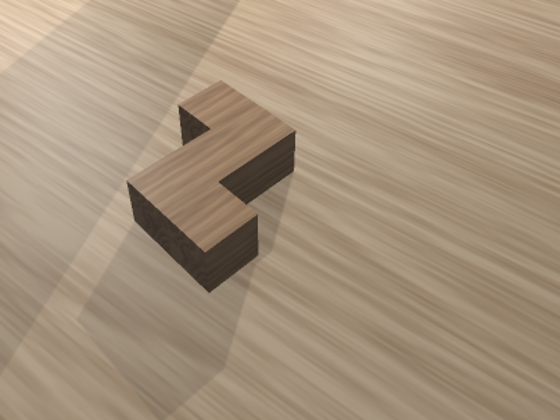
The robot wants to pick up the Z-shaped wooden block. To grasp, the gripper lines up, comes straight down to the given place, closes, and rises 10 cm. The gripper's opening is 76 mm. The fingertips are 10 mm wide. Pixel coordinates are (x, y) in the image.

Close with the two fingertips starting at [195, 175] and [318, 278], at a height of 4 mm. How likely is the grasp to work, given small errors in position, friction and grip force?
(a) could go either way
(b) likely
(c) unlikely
a
